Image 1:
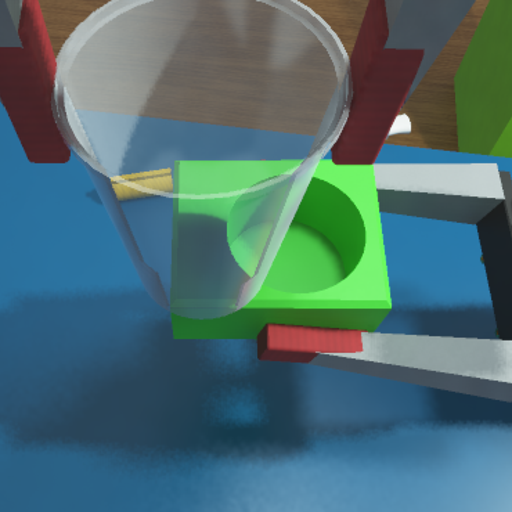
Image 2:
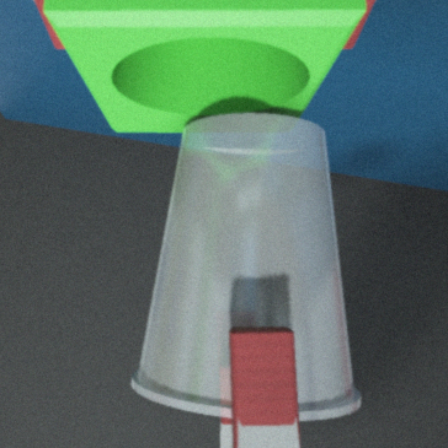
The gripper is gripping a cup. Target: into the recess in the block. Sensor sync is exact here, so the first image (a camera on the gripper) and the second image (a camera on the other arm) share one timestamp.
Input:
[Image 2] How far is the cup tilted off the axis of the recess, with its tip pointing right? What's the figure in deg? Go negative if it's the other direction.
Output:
2

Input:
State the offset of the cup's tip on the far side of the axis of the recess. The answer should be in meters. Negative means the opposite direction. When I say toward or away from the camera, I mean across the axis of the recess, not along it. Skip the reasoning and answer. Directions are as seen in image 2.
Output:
0.0321

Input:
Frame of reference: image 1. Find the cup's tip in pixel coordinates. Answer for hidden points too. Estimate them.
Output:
(202, 261)

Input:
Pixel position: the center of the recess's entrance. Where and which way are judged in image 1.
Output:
(296, 231)

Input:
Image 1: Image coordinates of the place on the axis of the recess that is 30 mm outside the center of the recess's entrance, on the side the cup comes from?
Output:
(312, 174)

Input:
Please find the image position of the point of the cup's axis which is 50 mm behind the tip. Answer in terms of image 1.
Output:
(201, 152)

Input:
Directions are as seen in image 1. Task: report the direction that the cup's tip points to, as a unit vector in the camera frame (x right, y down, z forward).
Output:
[0.03, 0.41, 0.91]

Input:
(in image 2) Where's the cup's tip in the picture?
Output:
(252, 135)

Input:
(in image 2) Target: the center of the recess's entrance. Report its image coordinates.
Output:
(209, 83)

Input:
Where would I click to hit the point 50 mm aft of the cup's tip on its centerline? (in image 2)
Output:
(246, 305)

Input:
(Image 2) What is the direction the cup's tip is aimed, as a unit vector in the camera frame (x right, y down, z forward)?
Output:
[0.06, -0.99, 0.14]

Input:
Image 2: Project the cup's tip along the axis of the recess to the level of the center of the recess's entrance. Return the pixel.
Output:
(252, 124)

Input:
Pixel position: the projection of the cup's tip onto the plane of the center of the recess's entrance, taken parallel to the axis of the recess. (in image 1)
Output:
(202, 266)

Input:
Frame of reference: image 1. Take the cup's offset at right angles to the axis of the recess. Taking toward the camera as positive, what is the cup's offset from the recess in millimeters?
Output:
18.3 mm

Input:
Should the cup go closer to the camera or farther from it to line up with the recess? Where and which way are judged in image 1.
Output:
Farther

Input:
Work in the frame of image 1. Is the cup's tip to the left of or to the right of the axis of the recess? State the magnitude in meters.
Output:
left, 0.0287 m

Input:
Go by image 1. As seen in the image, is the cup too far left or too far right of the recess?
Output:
Too far left
